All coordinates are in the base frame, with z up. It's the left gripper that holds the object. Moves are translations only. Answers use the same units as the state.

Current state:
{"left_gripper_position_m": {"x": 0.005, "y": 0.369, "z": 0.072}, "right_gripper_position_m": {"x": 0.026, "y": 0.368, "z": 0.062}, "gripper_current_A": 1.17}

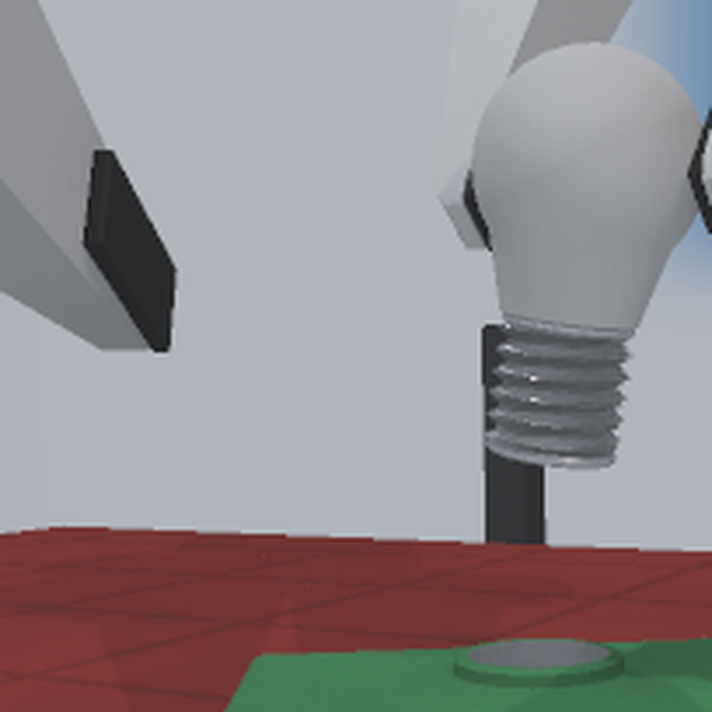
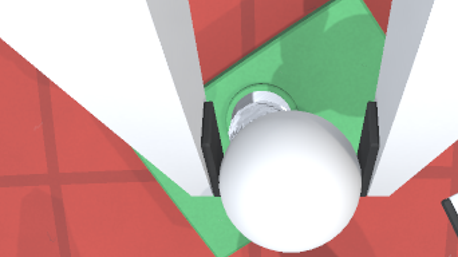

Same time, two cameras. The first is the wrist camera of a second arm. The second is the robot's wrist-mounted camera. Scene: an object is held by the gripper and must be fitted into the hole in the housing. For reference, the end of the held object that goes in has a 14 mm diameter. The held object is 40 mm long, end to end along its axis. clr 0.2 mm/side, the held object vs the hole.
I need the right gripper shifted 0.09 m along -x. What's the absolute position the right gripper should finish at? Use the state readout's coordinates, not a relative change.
{"x": -0.064, "y": 0.368, "z": 0.062}
